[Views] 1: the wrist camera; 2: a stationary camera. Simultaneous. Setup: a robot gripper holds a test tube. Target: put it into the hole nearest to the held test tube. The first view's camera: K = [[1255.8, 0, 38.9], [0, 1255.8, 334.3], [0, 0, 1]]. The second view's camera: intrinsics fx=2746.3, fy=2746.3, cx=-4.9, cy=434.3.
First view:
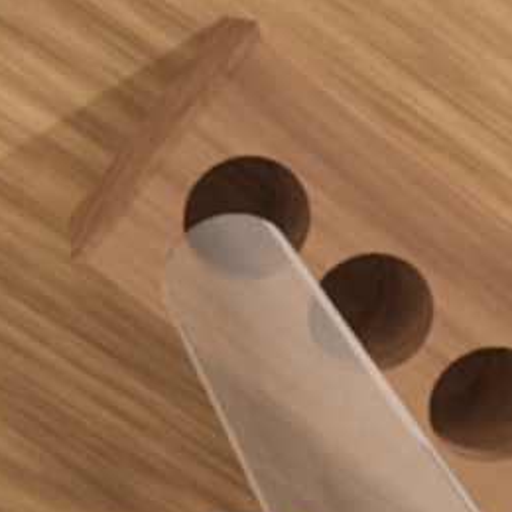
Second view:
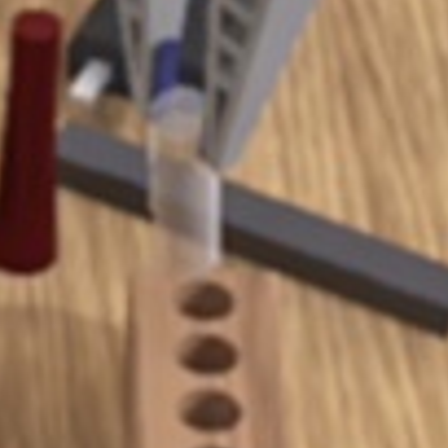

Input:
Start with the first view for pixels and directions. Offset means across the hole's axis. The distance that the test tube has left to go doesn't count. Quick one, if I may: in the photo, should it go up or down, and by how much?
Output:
Up, 3.9 mm
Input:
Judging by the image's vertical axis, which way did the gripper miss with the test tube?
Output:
Down
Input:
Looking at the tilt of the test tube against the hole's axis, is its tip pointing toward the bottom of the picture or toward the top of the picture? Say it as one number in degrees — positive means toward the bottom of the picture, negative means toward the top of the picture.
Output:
-15
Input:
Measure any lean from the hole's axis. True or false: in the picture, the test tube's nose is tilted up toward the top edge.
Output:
True
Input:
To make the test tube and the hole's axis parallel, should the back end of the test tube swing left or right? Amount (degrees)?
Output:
left, 9°
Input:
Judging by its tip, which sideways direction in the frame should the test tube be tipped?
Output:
Right
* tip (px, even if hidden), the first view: x=224, y=271
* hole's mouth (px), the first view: x=246, y=219
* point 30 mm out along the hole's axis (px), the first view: x=289, y=270
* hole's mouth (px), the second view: x=203, y=300
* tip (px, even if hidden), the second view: x=186, y=256
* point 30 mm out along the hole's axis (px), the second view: x=216, y=206
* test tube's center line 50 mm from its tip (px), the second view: x=182, y=134
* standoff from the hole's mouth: 13.2 mm
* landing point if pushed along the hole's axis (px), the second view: x=181, y=296
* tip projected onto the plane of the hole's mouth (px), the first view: x=211, y=249
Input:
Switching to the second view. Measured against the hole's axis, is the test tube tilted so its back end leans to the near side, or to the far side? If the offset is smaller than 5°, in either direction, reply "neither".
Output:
near side
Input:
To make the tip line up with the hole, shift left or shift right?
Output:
right
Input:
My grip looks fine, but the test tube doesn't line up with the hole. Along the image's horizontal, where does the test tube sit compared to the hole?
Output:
To the left of it.
